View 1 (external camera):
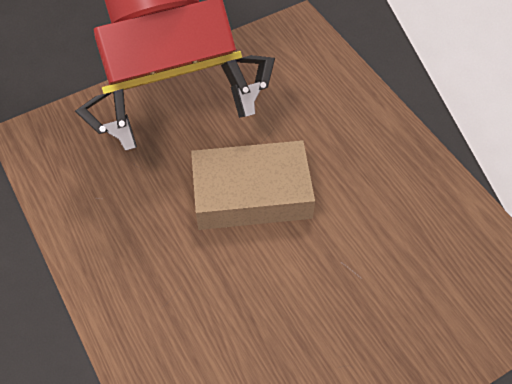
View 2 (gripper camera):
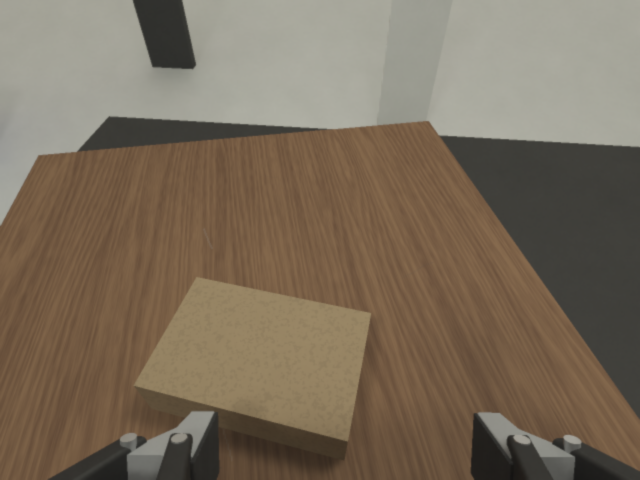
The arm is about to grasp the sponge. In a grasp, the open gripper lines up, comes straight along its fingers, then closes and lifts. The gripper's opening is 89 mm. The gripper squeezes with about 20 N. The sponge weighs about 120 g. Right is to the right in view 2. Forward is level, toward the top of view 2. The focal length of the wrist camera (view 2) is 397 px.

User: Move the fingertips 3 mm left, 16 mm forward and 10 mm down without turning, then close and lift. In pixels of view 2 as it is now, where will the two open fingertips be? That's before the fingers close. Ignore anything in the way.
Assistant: (223, 407) and (446, 408)

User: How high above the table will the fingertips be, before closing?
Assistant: 33 mm

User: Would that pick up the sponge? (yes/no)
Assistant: no

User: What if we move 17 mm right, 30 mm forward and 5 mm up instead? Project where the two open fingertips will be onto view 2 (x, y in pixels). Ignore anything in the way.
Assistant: (272, 355) and (497, 357)
